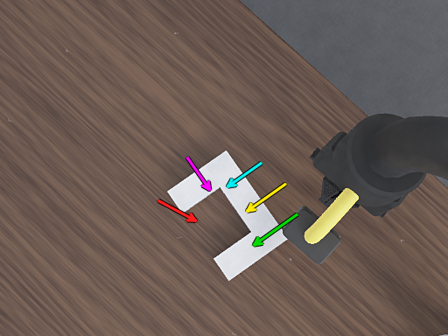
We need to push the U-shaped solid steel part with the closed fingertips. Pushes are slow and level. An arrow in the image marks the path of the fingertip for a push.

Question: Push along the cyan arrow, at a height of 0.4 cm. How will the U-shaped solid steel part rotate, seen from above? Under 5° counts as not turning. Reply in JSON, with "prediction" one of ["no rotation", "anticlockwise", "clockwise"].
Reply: {"prediction": "anticlockwise"}

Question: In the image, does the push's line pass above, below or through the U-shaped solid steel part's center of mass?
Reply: Above it

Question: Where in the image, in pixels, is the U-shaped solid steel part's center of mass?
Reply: (232, 211)

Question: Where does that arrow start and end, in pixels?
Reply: From (260, 163) to (228, 186)
